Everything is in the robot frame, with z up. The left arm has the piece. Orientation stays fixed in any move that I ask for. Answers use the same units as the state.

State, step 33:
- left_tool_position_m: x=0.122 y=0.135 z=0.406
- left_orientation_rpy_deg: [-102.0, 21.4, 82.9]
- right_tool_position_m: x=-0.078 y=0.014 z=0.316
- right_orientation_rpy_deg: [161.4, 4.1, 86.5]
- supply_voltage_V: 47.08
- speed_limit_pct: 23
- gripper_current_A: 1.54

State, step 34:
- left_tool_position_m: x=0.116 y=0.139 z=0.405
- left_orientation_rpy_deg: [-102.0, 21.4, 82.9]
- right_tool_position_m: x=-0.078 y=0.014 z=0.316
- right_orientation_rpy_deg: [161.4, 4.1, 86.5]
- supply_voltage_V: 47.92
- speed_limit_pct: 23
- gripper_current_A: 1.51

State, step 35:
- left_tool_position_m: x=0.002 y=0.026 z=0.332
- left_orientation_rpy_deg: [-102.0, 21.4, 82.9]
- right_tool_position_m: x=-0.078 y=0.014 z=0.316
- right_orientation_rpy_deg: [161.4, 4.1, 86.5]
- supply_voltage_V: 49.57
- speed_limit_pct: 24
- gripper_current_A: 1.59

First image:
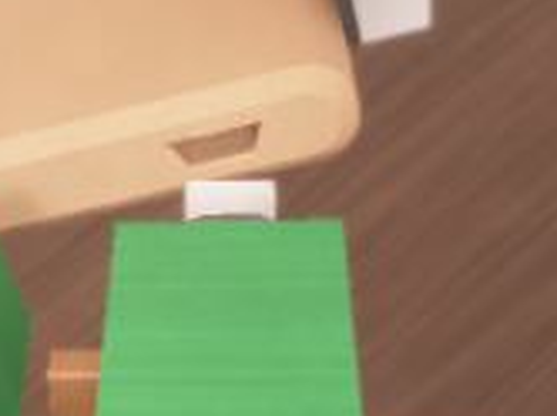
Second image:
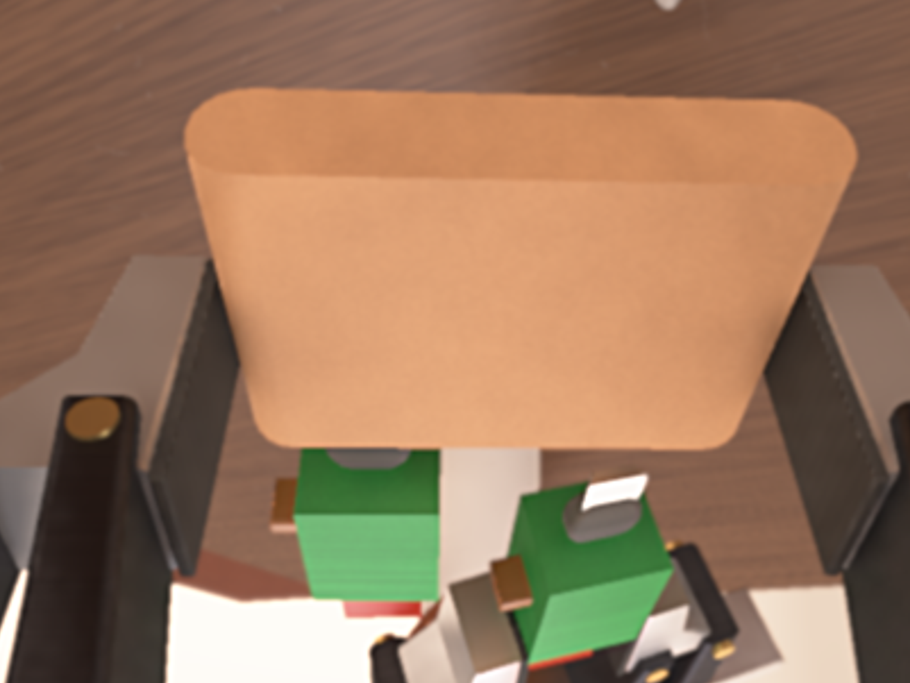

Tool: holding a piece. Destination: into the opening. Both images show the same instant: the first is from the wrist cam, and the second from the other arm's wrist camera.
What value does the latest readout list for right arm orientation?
[161.4, 4.1, 86.5]
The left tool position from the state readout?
x=0.002 y=0.026 z=0.332
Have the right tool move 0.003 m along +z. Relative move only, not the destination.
x=0.000 y=0.000 z=0.003
